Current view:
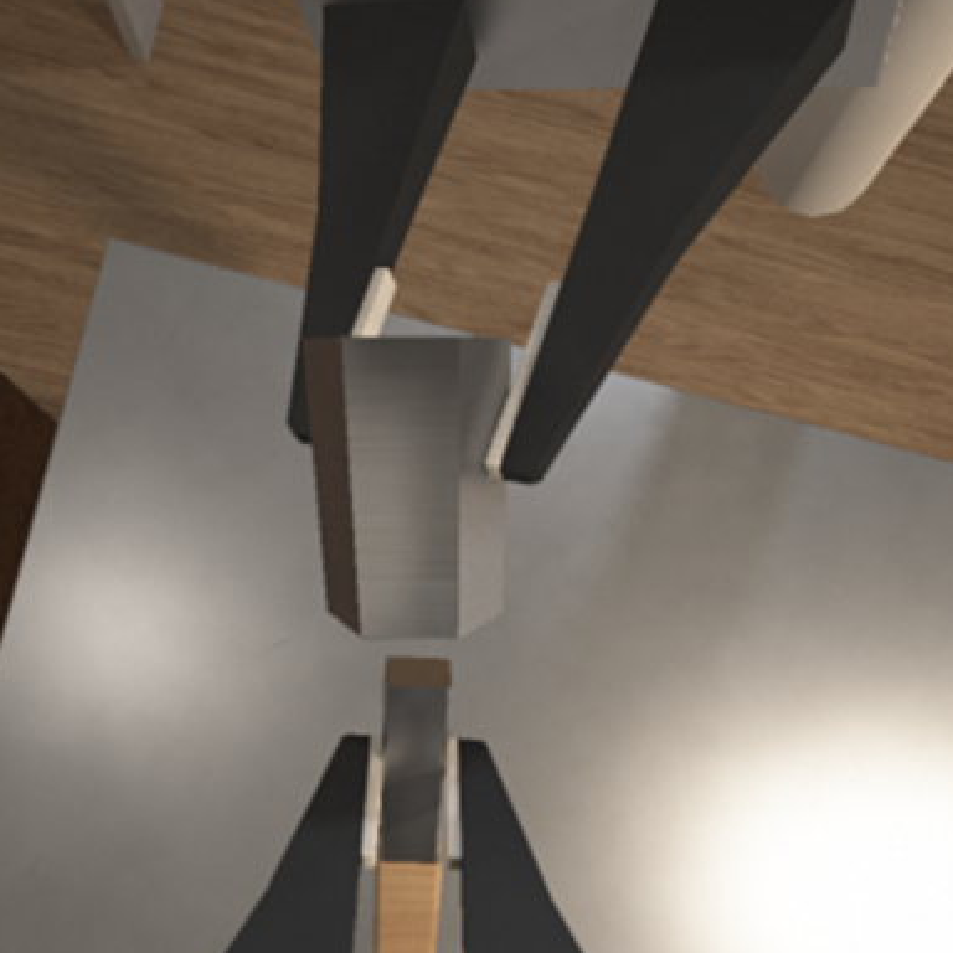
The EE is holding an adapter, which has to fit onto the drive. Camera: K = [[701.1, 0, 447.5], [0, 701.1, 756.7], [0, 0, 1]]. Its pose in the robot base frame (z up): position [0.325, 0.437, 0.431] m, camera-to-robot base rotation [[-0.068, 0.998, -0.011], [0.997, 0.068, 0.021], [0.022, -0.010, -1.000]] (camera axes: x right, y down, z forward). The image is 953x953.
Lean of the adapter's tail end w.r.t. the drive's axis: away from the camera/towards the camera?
away

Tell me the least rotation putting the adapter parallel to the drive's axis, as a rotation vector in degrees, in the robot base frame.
[-2, 4, -3]

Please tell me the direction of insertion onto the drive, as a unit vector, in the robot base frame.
[0.83, 0.00, -0.56]

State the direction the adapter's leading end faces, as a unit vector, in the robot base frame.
[0.86, 0.07, -0.50]

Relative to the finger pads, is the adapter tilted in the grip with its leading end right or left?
right

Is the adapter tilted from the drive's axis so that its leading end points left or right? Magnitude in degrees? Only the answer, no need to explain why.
right, 4°

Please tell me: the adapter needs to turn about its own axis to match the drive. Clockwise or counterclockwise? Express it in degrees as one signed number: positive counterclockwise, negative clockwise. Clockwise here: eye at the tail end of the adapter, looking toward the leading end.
3
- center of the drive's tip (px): (417, 671)
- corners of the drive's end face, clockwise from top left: (386, 655), (449, 658), (452, 688), (383, 685)
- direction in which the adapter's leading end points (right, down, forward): [0.00, 0.87, 0.49]
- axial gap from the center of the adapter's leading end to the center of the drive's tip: 12.0 mm
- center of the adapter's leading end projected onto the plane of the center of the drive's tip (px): (411, 673)
